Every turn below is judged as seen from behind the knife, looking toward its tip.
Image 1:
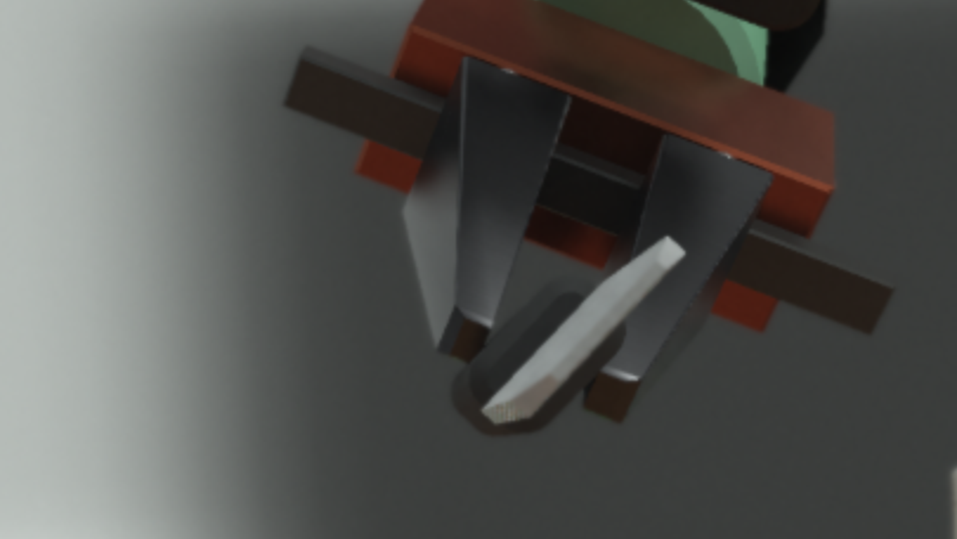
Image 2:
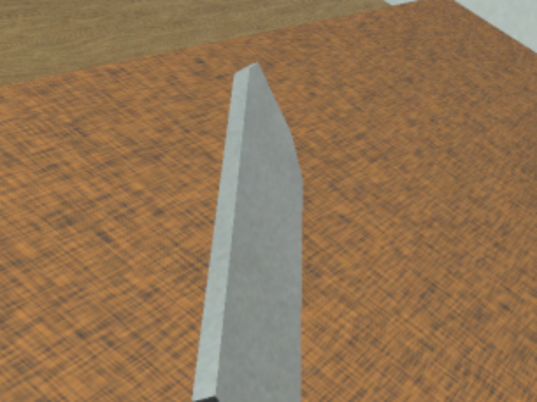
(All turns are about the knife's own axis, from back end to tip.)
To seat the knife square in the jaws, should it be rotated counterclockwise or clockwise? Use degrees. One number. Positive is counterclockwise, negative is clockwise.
-21.3

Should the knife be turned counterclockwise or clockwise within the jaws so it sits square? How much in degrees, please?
Clockwise, 21.3°
